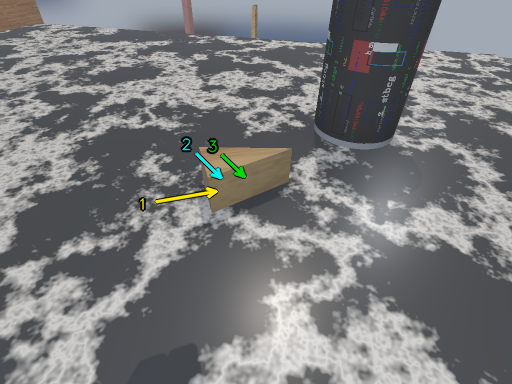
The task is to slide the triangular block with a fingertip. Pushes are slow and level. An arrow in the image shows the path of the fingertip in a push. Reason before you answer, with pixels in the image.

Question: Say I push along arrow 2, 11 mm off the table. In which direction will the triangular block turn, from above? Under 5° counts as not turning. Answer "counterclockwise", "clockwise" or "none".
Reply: Center of mass: (234, 174)
Path: (196, 153) to (220, 177)
Looking along the push, its line passes 8 mm right of the center of mass.
Pushing on the right turns it counterclockwise.
Answer: counterclockwise
